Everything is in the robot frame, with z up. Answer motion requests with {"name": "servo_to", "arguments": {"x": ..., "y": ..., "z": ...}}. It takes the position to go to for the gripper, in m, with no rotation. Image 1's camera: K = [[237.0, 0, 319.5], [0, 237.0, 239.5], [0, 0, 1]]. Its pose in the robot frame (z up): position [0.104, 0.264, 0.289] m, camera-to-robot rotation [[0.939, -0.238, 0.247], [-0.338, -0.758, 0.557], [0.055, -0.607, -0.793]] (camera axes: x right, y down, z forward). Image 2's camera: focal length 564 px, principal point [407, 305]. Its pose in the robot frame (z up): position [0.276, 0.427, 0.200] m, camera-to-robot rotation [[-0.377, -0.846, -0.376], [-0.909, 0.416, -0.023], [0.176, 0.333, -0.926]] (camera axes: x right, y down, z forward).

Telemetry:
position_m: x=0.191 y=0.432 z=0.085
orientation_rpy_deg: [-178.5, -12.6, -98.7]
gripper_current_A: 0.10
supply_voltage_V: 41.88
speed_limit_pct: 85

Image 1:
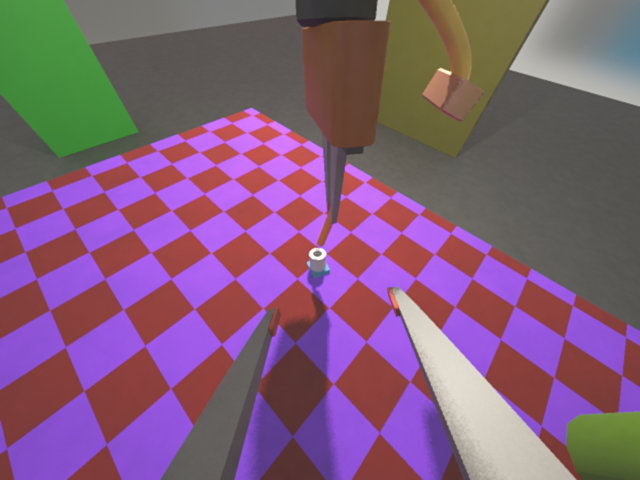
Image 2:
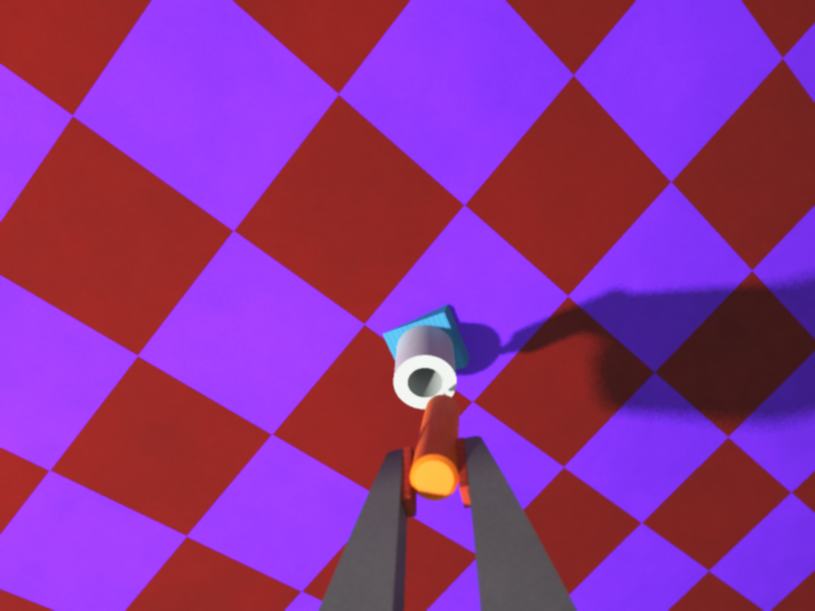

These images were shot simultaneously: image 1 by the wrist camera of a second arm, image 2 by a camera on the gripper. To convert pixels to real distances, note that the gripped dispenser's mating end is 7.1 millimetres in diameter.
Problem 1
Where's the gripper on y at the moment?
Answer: 0.432 m
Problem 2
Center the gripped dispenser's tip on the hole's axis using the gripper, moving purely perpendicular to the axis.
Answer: {"name": "servo_to", "arguments": {"x": 0.196, "y": 0.437, "z": 0.084}}
